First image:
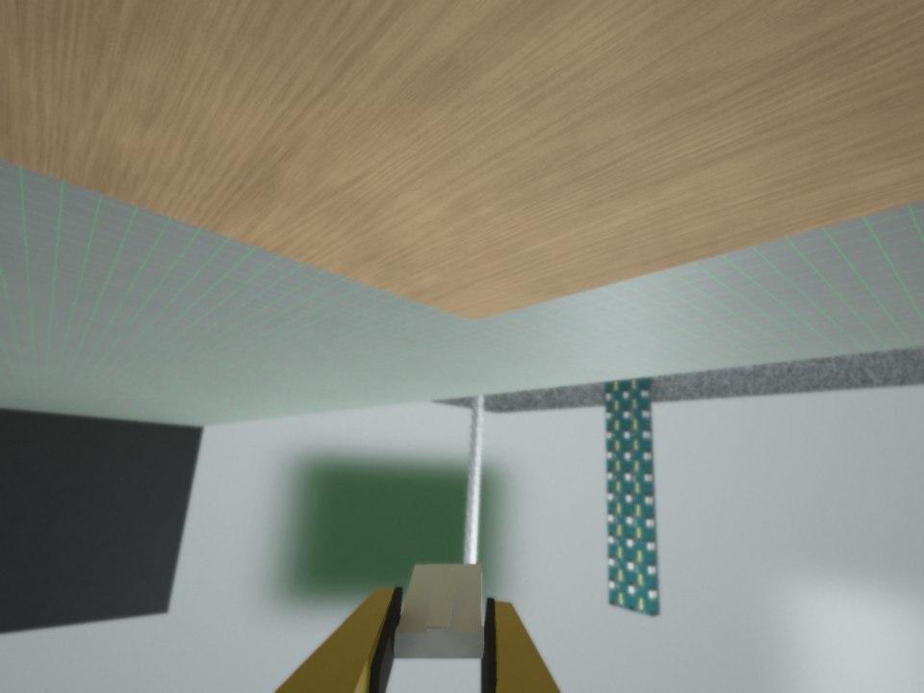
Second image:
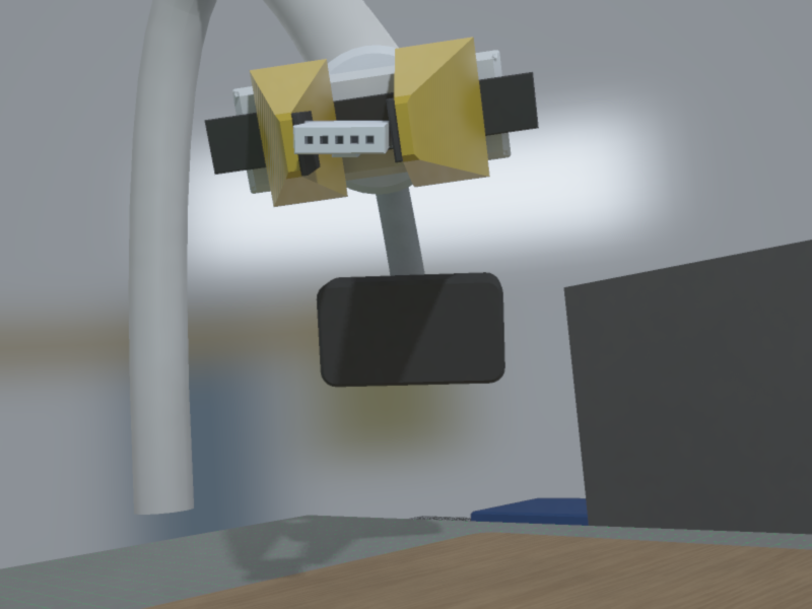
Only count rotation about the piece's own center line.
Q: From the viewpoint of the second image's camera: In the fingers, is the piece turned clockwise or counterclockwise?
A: clockwise
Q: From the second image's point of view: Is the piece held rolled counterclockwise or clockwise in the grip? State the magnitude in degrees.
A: 8° clockwise
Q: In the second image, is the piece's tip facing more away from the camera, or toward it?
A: toward
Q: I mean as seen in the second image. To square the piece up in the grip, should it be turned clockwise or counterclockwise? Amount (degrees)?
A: 8° counterclockwise
